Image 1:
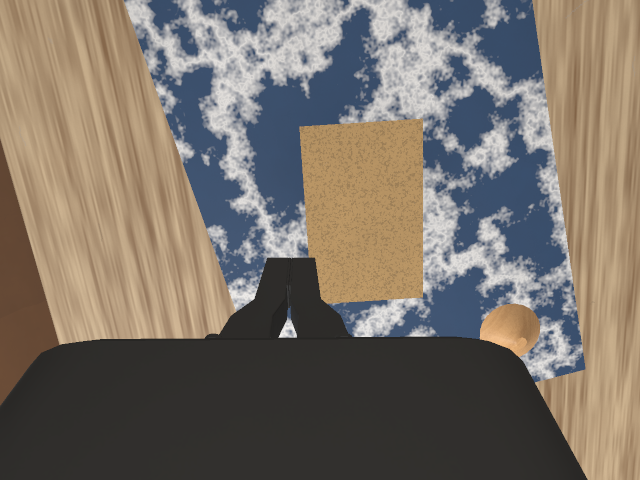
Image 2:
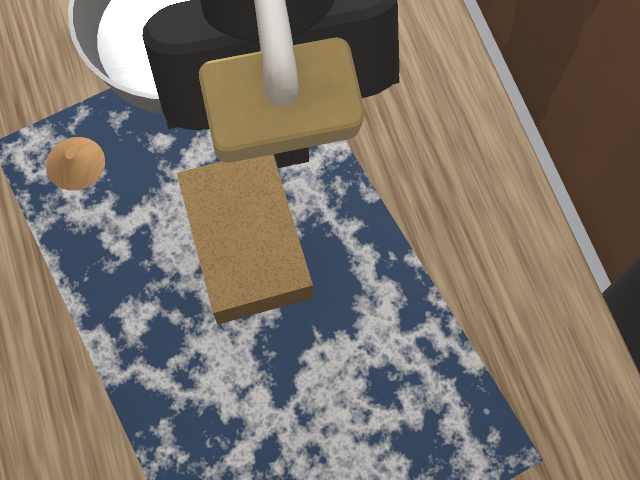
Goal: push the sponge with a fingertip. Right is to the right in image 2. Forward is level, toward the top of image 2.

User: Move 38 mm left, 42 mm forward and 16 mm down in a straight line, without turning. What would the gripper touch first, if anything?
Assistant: Nothing
